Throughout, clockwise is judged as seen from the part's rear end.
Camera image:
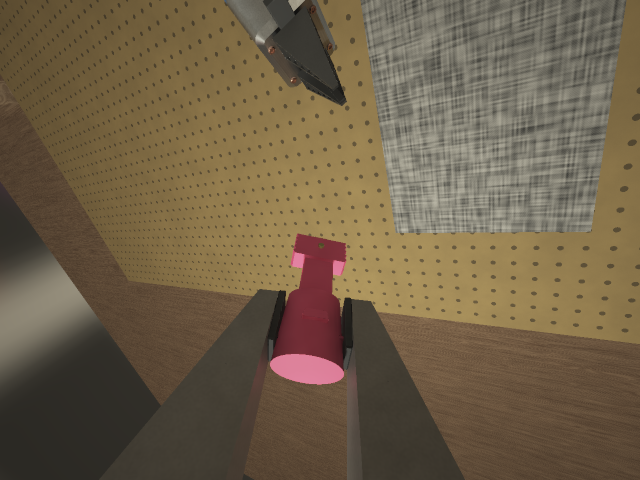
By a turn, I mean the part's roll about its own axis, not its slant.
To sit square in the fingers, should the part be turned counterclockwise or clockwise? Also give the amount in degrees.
7° counterclockwise
